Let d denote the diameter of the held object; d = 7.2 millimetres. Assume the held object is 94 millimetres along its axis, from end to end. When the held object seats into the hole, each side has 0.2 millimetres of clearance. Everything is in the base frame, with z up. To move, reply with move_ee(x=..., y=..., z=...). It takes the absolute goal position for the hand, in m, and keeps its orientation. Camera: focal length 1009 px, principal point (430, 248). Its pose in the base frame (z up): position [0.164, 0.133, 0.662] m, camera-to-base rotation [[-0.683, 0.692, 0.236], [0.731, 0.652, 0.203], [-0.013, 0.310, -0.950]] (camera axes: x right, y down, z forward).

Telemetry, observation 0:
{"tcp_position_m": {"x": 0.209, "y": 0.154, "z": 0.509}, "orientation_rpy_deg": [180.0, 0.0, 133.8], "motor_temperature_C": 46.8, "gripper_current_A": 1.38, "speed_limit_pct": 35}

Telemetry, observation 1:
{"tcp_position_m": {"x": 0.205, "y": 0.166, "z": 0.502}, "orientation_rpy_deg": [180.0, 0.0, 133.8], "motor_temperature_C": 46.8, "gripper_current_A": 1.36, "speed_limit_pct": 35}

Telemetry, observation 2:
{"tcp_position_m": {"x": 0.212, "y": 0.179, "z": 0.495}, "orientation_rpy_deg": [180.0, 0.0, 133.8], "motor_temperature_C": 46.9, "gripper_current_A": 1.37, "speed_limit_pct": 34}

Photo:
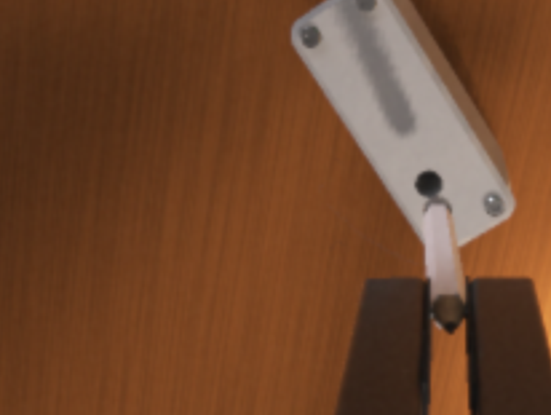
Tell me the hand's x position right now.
0.212 m

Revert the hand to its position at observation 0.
move_ee(x=0.209, y=0.154, z=0.509)

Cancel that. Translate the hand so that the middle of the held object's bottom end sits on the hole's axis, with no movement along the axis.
move_ee(x=0.212, y=0.176, z=0.495)

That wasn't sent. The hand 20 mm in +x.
move_ee(x=0.232, y=0.179, z=0.495)

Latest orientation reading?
[180.0, 0.0, 133.8]
